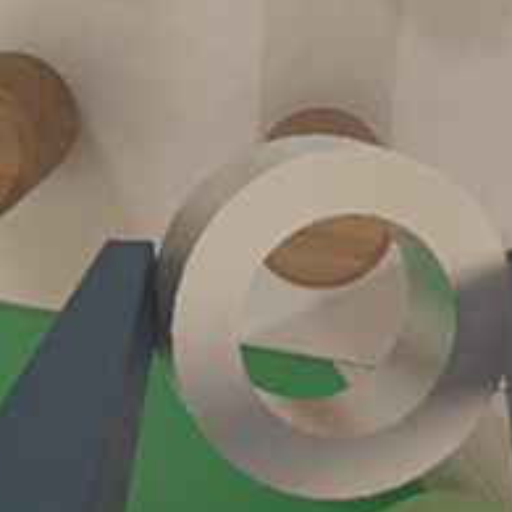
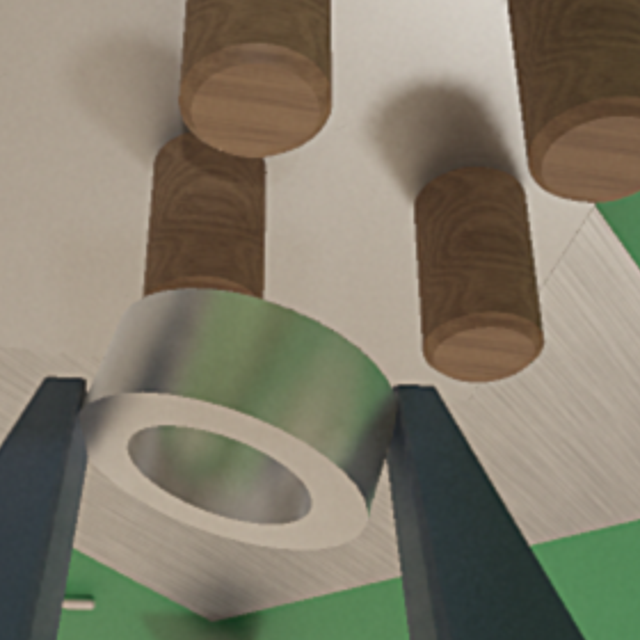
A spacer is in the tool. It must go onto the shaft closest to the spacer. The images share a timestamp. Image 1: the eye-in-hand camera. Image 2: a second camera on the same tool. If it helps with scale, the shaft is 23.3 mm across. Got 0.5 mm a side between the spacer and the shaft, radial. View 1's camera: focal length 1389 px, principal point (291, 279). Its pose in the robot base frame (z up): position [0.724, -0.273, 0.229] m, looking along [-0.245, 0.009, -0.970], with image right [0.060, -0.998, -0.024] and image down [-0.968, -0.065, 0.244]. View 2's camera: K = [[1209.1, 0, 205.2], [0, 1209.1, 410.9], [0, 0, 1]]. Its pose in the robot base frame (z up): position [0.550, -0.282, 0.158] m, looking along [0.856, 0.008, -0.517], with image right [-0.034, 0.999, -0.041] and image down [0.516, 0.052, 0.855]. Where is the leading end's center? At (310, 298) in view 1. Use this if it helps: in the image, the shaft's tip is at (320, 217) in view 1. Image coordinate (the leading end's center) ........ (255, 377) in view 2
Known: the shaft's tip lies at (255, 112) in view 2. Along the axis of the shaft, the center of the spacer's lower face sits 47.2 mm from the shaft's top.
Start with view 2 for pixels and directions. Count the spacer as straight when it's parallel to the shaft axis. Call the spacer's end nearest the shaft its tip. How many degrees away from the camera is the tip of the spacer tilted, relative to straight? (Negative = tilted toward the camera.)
-3.2°

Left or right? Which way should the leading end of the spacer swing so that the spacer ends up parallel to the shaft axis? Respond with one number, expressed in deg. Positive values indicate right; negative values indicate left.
-16.4

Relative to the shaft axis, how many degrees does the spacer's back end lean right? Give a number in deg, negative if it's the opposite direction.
-16.4
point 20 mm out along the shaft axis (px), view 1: (319, 247)
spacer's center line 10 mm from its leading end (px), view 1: (335, 317)
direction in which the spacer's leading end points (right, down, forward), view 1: [-0.26, -0.19, 0.95]
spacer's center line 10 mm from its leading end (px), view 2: (231, 442)
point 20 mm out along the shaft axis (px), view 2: (252, 215)
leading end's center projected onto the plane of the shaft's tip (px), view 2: (261, 112)
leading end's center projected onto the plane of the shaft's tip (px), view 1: (314, 217)
